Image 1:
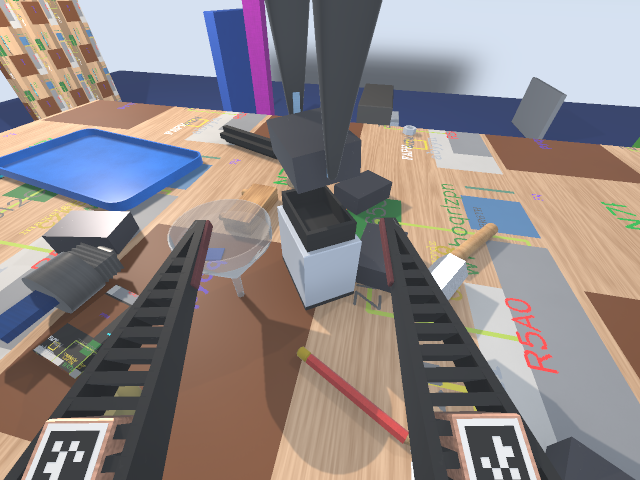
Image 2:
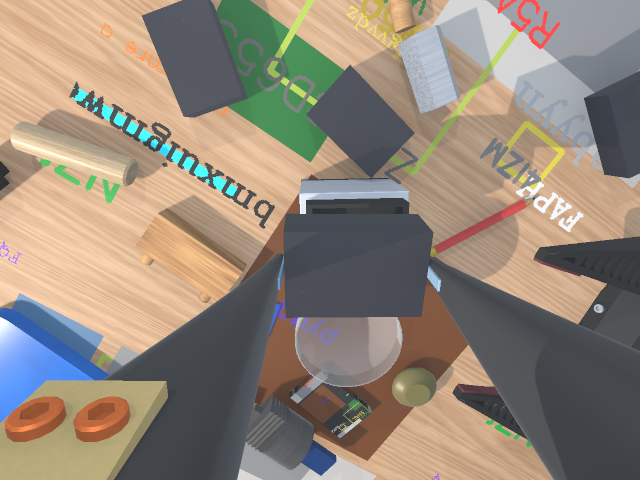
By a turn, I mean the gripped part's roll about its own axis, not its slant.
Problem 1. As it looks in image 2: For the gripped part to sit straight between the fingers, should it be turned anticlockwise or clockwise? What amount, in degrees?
0°
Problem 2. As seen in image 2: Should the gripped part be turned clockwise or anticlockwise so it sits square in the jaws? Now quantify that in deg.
0°
